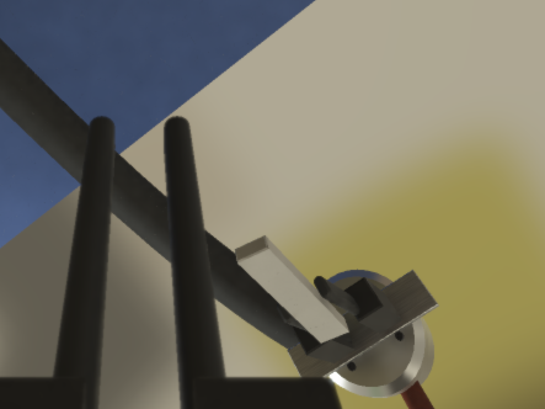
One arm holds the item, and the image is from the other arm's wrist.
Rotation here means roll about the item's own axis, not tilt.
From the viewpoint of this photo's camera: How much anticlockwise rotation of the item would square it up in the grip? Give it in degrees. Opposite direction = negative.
10
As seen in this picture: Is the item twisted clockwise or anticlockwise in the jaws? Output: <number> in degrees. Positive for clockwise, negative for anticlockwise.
10
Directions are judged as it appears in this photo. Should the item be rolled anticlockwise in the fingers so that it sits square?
Yes
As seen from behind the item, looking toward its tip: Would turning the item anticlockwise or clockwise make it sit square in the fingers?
Clockwise
